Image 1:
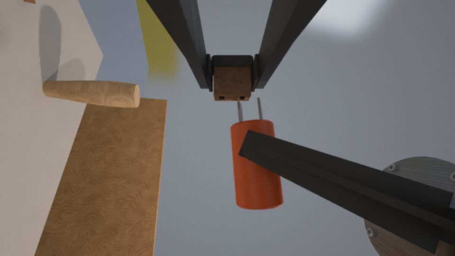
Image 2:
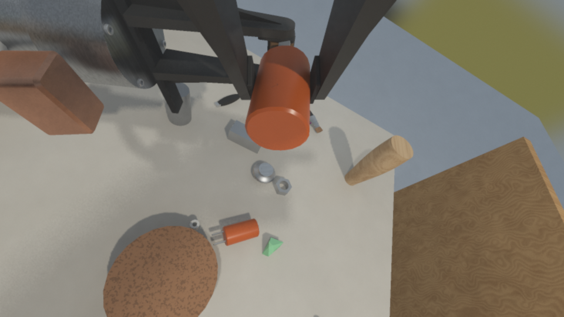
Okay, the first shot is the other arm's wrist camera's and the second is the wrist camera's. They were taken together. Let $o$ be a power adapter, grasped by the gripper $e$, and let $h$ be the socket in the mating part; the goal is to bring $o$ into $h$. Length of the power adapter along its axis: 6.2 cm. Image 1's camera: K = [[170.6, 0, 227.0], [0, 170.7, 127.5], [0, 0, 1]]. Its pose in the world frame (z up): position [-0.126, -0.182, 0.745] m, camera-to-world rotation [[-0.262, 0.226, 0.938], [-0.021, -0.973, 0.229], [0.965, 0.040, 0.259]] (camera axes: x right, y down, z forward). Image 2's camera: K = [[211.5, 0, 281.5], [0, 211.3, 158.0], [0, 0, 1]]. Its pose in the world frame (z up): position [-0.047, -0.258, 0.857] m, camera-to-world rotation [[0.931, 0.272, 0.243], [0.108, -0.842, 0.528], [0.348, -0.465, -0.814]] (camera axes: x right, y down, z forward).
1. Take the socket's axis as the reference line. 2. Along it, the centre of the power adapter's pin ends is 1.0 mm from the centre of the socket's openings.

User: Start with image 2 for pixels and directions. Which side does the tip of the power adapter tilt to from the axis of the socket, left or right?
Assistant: Right
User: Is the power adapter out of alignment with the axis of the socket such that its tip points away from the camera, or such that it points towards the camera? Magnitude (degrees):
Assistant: 5 deg away
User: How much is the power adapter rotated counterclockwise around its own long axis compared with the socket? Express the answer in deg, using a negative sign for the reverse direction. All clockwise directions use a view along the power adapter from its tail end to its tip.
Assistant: +18
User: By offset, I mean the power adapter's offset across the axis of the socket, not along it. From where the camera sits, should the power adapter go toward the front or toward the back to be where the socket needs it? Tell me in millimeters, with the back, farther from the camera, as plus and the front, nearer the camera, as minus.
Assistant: +10.5 mm
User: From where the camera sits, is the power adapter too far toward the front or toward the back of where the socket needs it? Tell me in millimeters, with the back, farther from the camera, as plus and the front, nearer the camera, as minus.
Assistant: -10.5 mm
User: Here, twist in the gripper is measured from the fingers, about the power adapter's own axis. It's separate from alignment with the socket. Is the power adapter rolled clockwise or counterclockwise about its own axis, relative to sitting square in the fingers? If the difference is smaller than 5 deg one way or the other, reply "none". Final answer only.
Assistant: Counterclockwise
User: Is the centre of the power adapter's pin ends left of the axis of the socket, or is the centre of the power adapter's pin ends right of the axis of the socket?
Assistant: Right
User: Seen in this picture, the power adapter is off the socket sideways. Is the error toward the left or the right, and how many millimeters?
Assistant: Toward the right, 4.1 mm
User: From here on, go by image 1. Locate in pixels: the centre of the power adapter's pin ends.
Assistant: (249, 100)
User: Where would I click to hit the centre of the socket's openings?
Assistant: (232, 98)
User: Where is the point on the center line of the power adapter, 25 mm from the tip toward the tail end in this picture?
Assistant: (253, 139)
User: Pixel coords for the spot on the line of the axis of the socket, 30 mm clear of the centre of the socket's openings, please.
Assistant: (232, 146)
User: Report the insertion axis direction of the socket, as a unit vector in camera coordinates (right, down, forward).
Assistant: [0.00, -0.99, 0.10]
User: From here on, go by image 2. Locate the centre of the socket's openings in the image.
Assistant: (280, 68)
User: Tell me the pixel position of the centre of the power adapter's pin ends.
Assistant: (286, 53)
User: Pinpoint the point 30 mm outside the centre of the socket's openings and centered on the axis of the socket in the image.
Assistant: (281, 103)
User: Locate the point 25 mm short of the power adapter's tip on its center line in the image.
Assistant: (283, 79)
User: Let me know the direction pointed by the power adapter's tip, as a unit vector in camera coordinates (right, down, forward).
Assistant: [0.08, -0.82, 0.57]
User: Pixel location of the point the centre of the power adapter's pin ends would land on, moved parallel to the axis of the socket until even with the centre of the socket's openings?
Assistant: (286, 52)
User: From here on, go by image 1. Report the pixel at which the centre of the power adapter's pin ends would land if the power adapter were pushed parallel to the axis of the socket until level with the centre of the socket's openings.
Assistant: (249, 99)
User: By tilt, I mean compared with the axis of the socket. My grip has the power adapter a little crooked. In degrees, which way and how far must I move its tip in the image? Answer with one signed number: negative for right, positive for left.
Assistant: -5°
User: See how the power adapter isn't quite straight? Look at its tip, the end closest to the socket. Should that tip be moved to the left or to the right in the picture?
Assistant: Right
